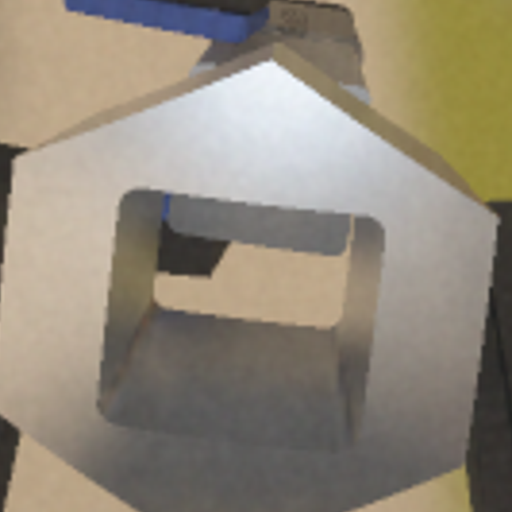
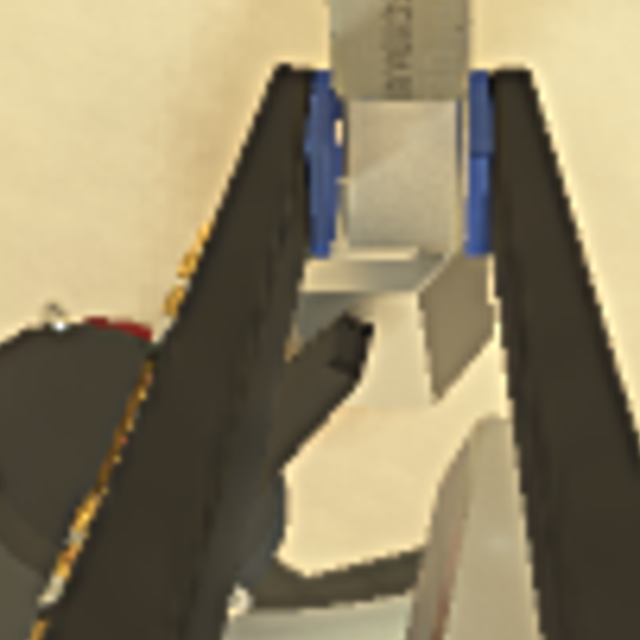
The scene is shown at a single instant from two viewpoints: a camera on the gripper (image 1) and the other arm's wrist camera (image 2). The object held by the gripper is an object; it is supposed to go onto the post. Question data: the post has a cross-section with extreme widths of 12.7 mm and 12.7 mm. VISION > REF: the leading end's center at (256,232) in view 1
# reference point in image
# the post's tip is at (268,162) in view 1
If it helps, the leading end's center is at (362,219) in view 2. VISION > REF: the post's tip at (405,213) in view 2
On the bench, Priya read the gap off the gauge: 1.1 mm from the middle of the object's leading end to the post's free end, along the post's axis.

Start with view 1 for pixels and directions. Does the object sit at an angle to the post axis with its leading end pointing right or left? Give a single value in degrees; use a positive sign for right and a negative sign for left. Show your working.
Leading end at (256,232)
20 mm back along its center line: (242,310)
If it were straight, that would be at (237,336)
The difference has a component of 5.0 px right
At about 19.47 px/mm, that's 5.0 / 19.47 = 0.3 mm
Its rear end leans asin(0.3 / 20) = 1° that way, so its leading end points left
Answer: -1

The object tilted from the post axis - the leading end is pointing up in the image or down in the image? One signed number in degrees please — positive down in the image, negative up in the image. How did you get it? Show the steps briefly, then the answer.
Leading end at (256,232)
20 mm back along its center line: (242,310)
If it were straight, that would be at (237,336)
The difference has a component of 25.7 px up in the image
At about 17.05 px/mm, that's 25.7 / 17.05 = 1.5 mm
Its rear end leans asin(1.5 / 20) = 4° that way, so its leading end points down in the image
Answer: 4

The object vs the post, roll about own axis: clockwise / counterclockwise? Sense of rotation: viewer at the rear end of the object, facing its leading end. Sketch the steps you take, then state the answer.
Across its leading end, its midline runs from (85,206) to (428,248)
Matched to the post, that would run from (85,201) to (428,254)
So it's rolled about 2° counterclockwise
Answer: Counterclockwise

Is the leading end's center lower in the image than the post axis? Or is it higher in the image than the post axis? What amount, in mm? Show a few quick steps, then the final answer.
Leading end at (256,232), post at (268,162)
Gap along the axis ≈ 1.1 mm
Pushed straight on, it lands at (256,228)
Its miss has a component of 66.1 px down in the image
Scale that way ≈ 13.39 px/mm
Offset = 66.1 / 13.39 = 4.9 mm
Answer: 4.9 mm lower

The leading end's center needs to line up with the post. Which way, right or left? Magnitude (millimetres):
0.8 mm right

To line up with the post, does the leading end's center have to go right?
Yes

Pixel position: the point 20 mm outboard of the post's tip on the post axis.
(253,245)

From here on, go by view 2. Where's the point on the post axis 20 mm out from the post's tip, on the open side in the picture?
(408,317)

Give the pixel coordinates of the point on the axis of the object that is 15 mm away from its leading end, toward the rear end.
(375,298)

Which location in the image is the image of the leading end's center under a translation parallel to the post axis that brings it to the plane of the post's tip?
(361,213)

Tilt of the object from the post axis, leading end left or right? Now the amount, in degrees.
4 degrees left

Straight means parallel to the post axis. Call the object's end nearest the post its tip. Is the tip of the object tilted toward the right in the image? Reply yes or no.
no
